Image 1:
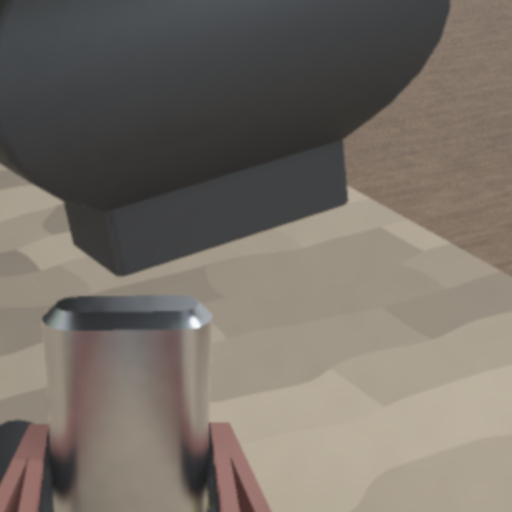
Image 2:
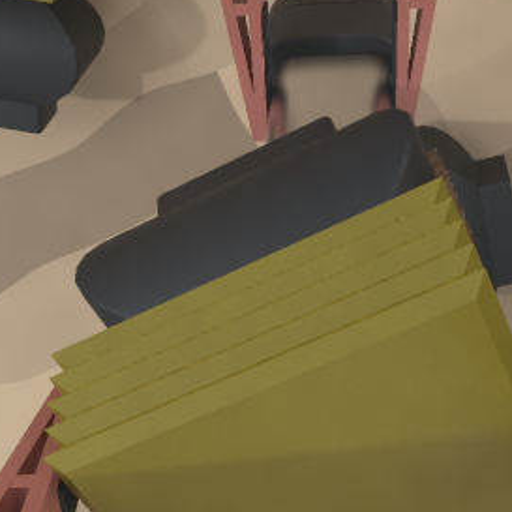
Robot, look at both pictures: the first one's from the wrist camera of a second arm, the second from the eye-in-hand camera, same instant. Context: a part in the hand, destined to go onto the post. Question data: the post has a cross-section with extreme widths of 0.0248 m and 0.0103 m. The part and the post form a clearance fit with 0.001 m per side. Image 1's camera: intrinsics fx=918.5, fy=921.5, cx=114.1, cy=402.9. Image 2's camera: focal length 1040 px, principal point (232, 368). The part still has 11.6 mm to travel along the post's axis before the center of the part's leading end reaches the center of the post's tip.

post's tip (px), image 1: (126, 303)
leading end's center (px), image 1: (206, 224)
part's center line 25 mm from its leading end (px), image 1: (176, 33)
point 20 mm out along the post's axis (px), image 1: (124, 163)
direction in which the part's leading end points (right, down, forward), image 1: [0.20, 0.87, 0.45]
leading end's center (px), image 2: (263, 198)
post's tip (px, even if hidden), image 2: (327, 167)
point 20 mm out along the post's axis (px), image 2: (324, 226)
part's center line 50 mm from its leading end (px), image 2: (300, 379)
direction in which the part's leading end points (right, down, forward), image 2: [-0.08, -0.64, 0.76]
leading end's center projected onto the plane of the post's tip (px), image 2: (267, 165)
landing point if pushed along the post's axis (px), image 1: (204, 303)

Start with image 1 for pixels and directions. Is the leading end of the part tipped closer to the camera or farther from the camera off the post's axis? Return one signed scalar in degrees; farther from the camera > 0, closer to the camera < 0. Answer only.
+0.5

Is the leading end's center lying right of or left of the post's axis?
right

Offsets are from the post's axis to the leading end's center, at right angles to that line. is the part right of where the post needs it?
yes

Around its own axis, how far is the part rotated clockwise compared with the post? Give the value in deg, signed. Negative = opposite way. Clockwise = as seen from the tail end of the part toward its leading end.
-21.4

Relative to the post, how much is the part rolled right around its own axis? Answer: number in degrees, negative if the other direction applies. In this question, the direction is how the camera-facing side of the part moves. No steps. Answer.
+21.4

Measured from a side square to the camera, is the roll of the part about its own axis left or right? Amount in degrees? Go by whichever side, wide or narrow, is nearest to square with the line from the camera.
right, 22.7°

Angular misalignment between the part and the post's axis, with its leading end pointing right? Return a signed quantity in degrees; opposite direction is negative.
+10.3

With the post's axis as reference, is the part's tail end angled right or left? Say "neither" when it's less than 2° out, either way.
left

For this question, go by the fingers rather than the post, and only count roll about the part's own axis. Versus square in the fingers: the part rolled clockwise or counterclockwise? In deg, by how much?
counterclockwise, 21.2°

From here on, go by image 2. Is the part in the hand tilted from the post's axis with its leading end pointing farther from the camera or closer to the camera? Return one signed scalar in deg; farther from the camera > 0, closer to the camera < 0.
+1.5

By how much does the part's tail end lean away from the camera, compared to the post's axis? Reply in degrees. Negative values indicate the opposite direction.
-1.5
